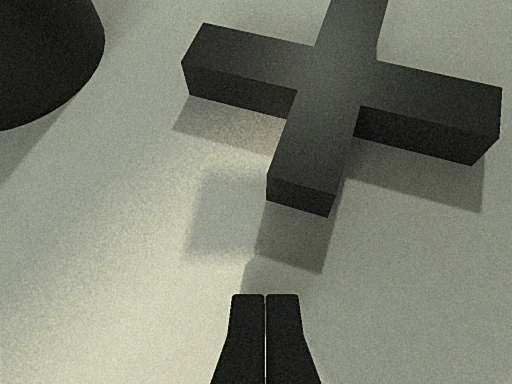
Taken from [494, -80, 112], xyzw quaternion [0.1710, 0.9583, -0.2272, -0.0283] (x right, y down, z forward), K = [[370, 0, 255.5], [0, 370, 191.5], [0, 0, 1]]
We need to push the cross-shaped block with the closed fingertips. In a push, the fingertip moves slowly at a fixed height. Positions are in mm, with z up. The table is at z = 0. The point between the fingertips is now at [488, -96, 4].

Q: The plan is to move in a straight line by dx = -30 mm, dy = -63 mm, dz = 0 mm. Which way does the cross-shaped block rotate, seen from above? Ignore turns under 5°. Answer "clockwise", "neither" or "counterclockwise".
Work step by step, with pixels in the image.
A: The push goes from [265, 306] to [281, 109].
In the image, it goes mostly up.
The center of mass is at [332, 91]. Projected to the push's height, it's at [330, 99].
The push's line passes left of the center of mass.
Pushing up, left of the center of mass, turns it clockwise.
Answer: clockwise

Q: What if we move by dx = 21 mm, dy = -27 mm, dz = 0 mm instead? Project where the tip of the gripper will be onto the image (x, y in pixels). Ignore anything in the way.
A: [167, 244]
